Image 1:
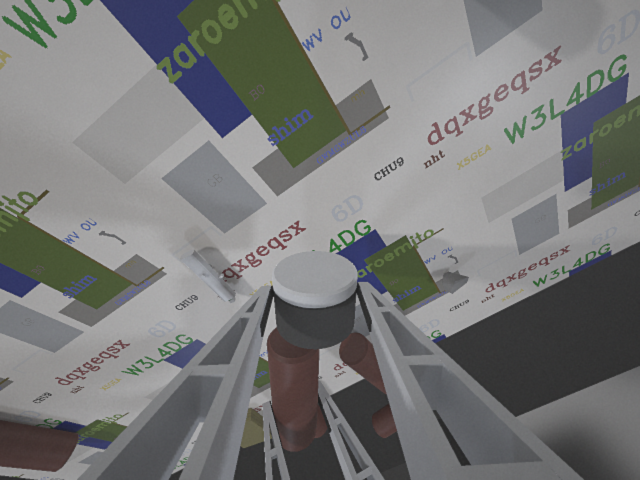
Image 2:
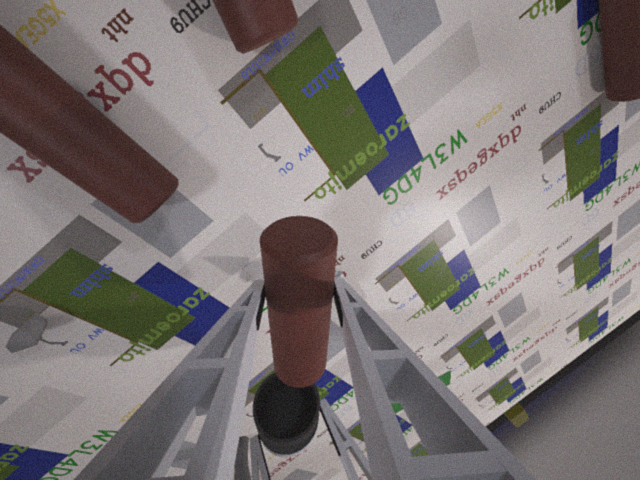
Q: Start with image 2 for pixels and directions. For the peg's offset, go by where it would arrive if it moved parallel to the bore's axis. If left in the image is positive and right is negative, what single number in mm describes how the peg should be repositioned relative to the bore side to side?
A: +9.2 mm
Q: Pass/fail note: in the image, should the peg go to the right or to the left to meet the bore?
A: To the left
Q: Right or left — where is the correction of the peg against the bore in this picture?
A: Left
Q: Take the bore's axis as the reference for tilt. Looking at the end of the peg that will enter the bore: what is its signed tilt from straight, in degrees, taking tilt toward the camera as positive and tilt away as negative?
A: 3°
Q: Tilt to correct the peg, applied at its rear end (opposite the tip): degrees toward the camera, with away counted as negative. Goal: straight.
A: 3°
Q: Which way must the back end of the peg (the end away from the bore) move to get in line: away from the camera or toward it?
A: Toward it
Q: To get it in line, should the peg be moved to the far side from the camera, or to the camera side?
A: To the camera side, 12.8 mm.
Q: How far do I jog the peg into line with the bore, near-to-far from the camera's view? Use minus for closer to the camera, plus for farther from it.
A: -12.8 mm
